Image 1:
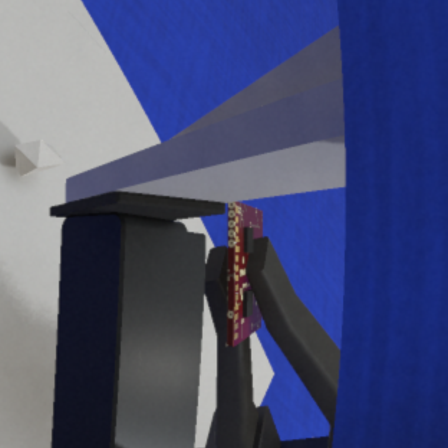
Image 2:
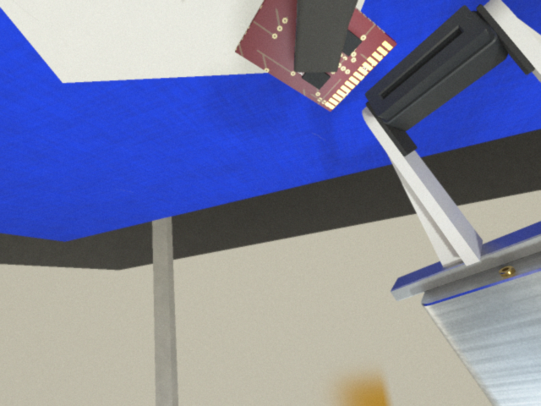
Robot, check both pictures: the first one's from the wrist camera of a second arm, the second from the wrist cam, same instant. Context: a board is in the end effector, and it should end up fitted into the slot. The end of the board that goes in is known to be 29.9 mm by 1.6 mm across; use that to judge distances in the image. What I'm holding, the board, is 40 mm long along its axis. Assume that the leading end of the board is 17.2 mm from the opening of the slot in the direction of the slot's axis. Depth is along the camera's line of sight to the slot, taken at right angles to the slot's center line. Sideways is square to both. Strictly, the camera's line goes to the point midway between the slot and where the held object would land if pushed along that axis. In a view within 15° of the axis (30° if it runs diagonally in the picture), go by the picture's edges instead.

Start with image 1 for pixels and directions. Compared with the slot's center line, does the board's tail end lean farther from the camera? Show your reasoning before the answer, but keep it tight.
Leading end at [231, 273]
10 mm back along its center line: [239, 272]
If it were straight, that would be at [256, 275]
The difference has a component of 15.1 px farther from the camera
At about 3.82 px/mm, that's 15.1 / 3.82 = 4.0 mm
Its tail end leans asin(4.0 / 10) = 24° that way, so its leading end points closer to the camera
Final answer: yes
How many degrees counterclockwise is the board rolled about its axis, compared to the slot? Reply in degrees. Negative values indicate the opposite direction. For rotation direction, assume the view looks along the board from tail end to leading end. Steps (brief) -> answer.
Across its leading end, its midline runs from [229, 346] to [231, 200]
Matched to the slot, that would run from [229, 346] to [231, 200]
So it's rolled about 0°
Final answer: 0
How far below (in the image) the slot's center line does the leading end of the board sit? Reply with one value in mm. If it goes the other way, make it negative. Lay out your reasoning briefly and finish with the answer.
Leading end at [231, 273], slot at [176, 342]
Gap along the axis ≈ 17.2 mm
Pushed straight in, it lands at [180, 269]
Its miss has a component of 72.5 px up in the image
Scale that way ≈ 5.39 px/mm
Offset = 72.5 / 5.39 = 13.5 mm
Final answer: -13.5
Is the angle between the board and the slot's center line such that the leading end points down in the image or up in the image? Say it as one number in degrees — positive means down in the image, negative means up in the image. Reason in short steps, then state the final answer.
Leading end at [231, 273]
10 mm back along its center line: [239, 272]
If it were straight, that would be at [256, 275]
The difference has a component of 3.5 px up in the image
At about 4.65 px/mm, that's 3.5 / 4.65 = 0.8 mm
Its tail end leans asin(0.8 / 10) = 5° that way, so its leading end points down in the image
Final answer: 5
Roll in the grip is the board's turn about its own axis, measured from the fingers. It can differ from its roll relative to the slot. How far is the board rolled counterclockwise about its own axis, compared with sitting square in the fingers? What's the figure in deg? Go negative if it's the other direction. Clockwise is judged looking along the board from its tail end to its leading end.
11
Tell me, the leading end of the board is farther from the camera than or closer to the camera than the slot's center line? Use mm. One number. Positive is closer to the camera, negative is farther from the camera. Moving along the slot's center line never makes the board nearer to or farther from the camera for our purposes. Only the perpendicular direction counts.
0.6
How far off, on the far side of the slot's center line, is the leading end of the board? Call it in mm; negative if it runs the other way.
-0.6
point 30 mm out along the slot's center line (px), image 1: [260, 338]
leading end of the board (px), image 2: [360, 80]
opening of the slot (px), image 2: [417, 65]
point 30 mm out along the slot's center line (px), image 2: [373, 31]
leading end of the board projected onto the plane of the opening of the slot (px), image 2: [385, 93]
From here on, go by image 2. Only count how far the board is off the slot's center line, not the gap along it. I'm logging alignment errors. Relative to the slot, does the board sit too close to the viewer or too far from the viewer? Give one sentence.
It sits too far from the viewer.
